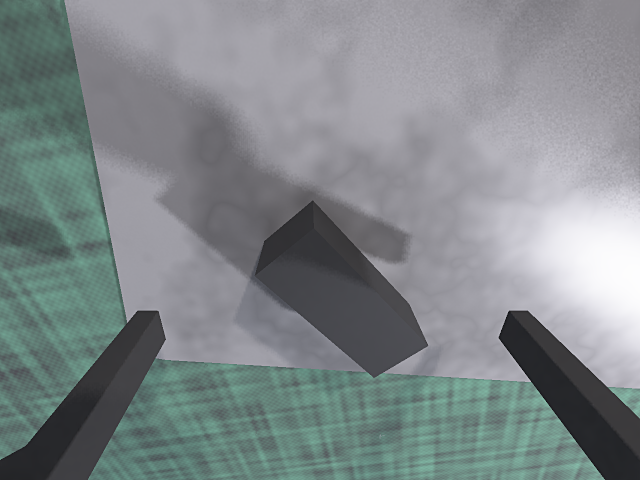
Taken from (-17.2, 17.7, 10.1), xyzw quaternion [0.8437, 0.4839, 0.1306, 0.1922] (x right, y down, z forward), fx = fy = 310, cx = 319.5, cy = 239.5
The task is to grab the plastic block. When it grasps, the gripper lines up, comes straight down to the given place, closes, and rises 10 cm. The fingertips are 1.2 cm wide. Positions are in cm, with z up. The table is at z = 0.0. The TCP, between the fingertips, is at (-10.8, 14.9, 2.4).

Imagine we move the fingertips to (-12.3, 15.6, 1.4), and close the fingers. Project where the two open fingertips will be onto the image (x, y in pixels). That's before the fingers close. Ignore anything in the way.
(157, 262) and (492, 264)

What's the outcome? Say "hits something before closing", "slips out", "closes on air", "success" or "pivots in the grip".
success
